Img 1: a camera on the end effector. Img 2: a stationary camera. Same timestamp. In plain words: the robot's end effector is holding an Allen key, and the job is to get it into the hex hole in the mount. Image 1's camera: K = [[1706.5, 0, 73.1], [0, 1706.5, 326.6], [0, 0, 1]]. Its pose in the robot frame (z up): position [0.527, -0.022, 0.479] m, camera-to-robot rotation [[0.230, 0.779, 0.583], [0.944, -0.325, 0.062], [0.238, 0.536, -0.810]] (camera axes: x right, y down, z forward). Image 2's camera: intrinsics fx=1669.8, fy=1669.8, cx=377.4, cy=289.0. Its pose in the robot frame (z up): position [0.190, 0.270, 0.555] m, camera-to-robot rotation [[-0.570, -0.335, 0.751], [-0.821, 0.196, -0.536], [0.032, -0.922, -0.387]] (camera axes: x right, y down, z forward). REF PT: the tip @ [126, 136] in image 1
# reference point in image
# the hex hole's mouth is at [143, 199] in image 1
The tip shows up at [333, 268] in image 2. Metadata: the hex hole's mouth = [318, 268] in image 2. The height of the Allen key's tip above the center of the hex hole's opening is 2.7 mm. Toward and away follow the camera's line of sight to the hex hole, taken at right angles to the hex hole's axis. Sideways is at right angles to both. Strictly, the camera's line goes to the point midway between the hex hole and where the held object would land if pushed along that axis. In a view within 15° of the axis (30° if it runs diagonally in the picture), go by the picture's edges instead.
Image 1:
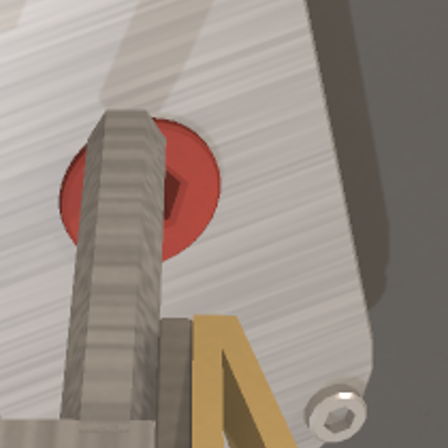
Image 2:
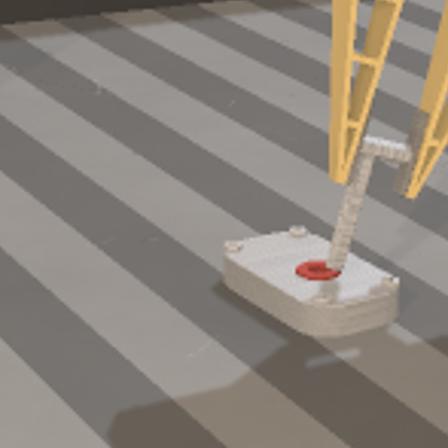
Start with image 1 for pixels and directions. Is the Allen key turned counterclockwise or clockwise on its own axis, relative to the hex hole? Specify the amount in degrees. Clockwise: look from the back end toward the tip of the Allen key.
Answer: clockwise, 13°
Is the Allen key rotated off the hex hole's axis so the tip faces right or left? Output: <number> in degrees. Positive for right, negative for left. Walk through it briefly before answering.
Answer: Tip at [126, 136]
30 mm back along its center line: [111, 366]
If it were straight, that would be at [240, 328]
The difference has a component of 130.8 px left
At about 14.34 px/mm, that's 130.8 / 14.34 = 9.1 mm
Its back end leans asin(9.1 / 30) = 18° that way, so its tip points right
So: 18
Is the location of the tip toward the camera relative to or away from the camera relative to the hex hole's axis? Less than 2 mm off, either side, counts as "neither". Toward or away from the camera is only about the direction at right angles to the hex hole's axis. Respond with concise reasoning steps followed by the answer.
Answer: Image 1: tip at [126, 136], hex hole at [143, 199]
Image 2: tip at [333, 268], hex hole at [318, 268]
Let g be the gap along the axis, d the offset away from image 1's camera, and s the offset to the right in image 1
s ≈ 1.5 mm
In image 1 it looks -5.3 mm out along the axis: 0.55 g + 0.84 d - 0.01 s = -5.3
In image 2 it looks 0.0 mm out along the axis: 0.93 g + 0.26 d - 0.27 s = 0.0
Solving: g = 2.7 mm, d = -8.1 mm
So: toward
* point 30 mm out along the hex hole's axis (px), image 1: [253, 393]
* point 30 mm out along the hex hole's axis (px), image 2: [320, 180]
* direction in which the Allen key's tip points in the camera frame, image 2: [-0.27, 0.94, 0.19]
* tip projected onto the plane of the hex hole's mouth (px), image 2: [333, 276]
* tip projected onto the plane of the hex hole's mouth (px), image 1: [118, 122]
